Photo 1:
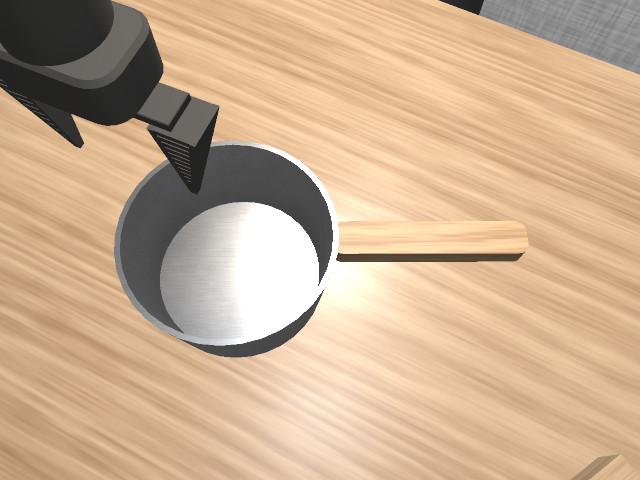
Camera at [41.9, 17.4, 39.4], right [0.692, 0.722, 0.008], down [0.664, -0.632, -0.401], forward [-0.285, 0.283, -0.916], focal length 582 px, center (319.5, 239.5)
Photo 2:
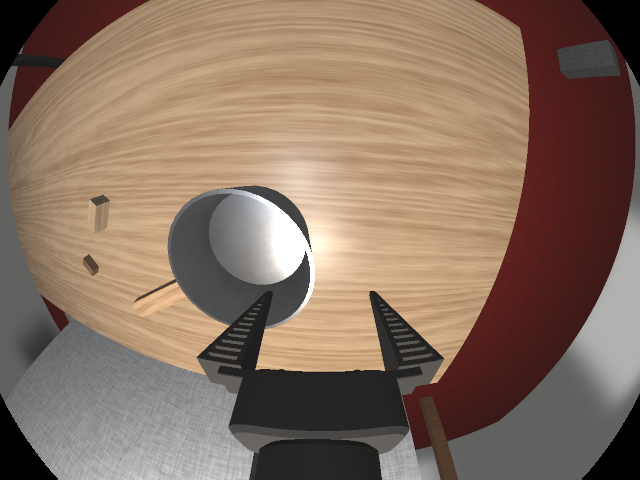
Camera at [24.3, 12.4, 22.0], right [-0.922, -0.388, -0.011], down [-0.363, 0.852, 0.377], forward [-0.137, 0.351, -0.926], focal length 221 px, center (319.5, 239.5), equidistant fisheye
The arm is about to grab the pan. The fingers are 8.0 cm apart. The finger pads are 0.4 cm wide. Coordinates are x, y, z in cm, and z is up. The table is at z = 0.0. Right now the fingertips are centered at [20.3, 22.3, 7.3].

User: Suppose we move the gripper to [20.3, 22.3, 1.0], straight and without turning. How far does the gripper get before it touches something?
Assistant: All the way

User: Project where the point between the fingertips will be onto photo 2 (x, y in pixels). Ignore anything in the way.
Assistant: [321, 258]

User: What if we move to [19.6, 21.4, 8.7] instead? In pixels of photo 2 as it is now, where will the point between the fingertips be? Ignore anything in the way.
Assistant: [332, 299]

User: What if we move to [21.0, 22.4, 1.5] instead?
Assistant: [314, 259]

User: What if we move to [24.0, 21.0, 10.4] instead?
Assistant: [275, 287]

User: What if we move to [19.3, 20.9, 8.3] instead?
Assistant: [339, 292]

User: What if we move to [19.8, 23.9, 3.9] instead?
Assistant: [318, 287]

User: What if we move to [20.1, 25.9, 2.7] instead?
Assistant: [309, 293]

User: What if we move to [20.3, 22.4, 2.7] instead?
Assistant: [320, 267]
